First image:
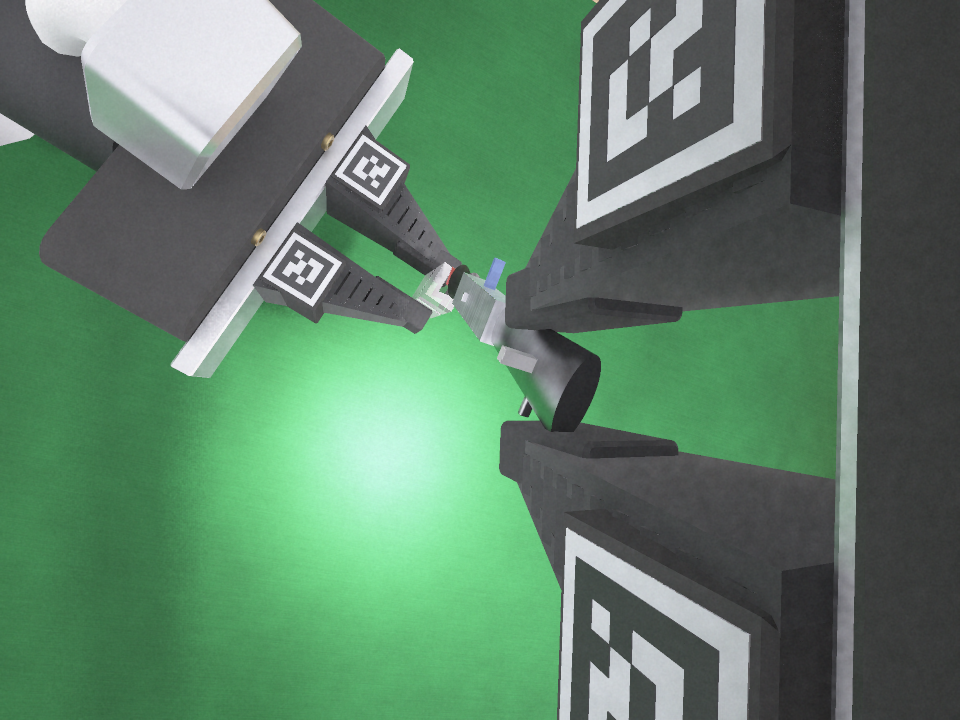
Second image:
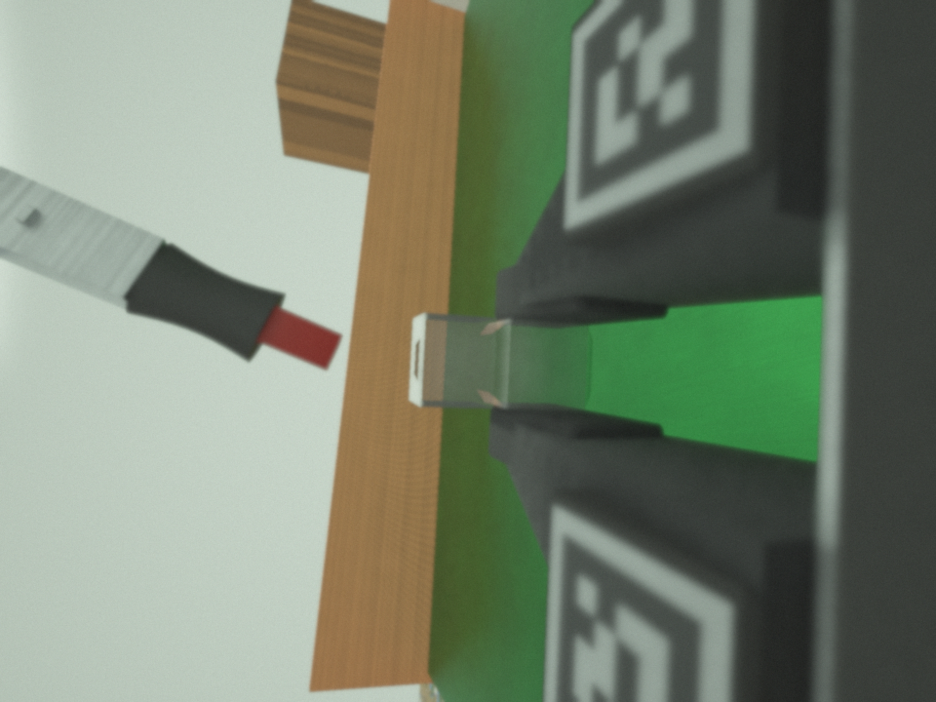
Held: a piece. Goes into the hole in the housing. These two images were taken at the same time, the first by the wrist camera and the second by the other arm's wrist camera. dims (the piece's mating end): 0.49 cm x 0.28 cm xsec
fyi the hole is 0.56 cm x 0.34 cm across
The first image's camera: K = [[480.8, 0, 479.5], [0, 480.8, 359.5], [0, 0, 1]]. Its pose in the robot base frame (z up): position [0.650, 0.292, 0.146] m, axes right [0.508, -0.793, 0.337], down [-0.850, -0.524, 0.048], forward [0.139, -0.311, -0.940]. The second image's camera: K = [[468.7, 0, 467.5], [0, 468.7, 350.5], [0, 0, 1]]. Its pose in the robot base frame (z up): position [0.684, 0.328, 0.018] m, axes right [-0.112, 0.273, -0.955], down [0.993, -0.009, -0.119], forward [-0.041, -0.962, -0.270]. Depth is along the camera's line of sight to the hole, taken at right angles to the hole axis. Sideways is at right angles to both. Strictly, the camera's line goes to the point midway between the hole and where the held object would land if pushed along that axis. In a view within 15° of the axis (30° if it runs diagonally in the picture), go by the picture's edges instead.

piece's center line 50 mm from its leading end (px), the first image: (499,322)
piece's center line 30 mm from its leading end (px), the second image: (69,242)
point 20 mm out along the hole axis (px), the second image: (249,351)
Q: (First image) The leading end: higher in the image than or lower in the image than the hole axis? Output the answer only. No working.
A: higher
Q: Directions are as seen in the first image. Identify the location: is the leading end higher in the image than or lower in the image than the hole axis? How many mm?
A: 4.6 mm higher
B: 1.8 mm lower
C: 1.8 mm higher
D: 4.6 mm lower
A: C
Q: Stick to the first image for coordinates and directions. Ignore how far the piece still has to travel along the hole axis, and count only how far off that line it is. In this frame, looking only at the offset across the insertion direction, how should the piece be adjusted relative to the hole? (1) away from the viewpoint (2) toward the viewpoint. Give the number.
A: 1
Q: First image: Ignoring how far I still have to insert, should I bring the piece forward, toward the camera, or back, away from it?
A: I should bring it back.
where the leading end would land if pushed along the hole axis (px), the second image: (419,359)
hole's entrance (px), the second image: (416,359)
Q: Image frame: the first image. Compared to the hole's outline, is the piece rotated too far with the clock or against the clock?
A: against
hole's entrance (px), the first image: (448,286)
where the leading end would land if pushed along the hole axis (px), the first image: (442,282)
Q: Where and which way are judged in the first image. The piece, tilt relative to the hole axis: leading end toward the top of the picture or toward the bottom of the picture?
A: up
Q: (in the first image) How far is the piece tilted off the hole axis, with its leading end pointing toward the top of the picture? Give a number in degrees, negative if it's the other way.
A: 12.9
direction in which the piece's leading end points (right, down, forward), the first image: [-0.21, -0.32, 0.92]
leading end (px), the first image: (453,276)
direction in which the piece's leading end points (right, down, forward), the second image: [0.89, 0.41, 0.20]
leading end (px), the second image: (334,355)
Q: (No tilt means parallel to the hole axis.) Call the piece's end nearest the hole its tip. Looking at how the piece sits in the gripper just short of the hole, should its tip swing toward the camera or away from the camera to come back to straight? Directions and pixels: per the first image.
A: Its tip should swing 17.1° toward the camera.
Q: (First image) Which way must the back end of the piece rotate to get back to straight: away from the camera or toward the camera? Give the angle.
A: Away from the camera, 17.1°
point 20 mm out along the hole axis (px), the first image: (472,275)
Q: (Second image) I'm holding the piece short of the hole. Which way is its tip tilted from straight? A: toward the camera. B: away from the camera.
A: A
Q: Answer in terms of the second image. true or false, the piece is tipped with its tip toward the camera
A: true
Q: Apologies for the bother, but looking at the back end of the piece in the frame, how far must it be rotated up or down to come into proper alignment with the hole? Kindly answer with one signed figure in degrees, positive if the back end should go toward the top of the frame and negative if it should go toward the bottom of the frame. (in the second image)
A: -21.0°
